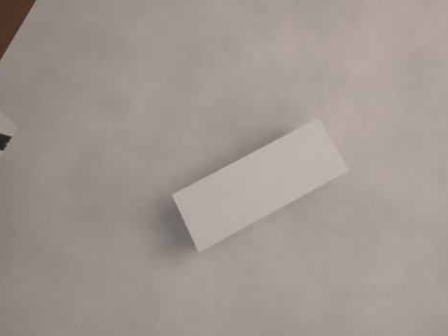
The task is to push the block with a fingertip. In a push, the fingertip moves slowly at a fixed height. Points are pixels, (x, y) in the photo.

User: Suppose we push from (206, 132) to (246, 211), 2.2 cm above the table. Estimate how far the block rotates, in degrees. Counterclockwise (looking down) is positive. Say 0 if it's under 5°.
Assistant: 35

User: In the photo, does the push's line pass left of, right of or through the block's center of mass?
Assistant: Left of it

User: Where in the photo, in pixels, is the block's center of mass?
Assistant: (261, 185)

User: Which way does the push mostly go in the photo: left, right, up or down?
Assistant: down
